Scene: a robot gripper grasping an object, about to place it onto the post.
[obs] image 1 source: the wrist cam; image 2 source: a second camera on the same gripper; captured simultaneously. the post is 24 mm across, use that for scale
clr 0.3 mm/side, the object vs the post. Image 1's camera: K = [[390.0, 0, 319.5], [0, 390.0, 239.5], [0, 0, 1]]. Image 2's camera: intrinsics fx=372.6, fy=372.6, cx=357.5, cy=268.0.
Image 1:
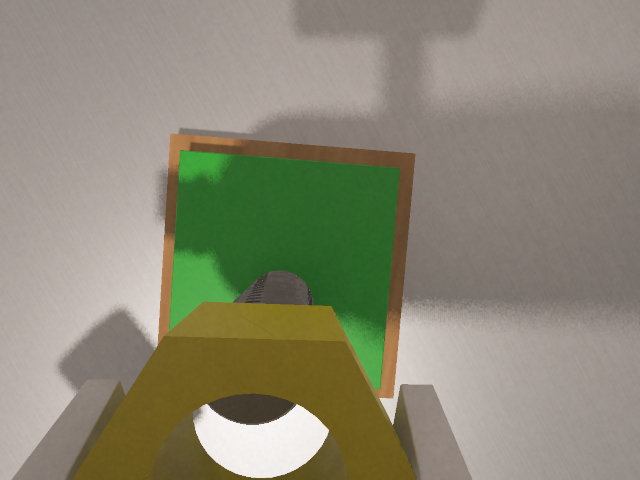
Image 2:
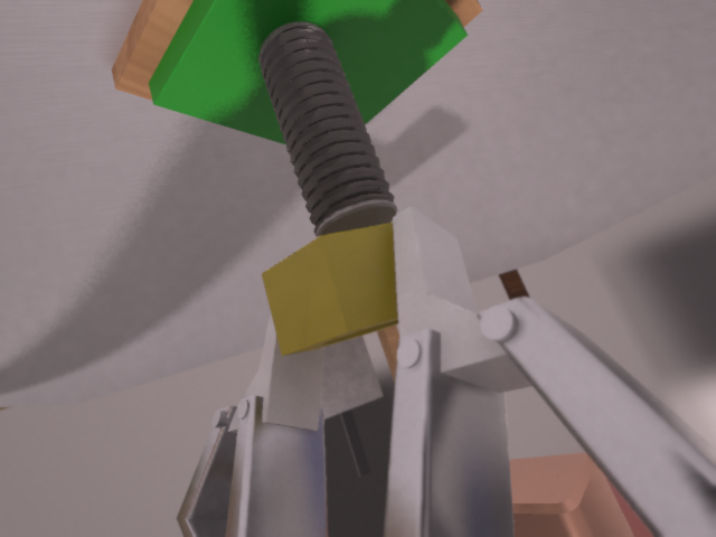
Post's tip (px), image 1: (251, 369)
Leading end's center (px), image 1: (263, 410)
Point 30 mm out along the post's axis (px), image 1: (209, 465)
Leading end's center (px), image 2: (346, 255)
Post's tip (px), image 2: (358, 226)
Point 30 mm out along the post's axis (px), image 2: (396, 332)
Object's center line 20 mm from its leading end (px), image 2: (368, 329)
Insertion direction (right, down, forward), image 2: [-0.32, -0.92, 0.24]
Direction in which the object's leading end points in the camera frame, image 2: [-0.29, -0.93, 0.21]
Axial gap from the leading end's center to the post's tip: 6.9 mm
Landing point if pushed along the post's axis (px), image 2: (337, 231)
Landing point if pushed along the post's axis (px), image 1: (268, 393)
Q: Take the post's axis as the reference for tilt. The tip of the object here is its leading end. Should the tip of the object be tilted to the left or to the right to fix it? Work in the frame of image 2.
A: The tip should be tilted to the left.
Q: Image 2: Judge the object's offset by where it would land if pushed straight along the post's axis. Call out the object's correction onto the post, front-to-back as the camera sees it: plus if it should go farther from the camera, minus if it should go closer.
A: +1.6 mm
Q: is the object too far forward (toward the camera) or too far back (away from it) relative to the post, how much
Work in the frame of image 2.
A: too far forward, 1.6 mm
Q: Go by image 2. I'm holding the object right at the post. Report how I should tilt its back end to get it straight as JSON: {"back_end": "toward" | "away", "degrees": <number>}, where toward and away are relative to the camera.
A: {"back_end": "toward", "degrees": 2}
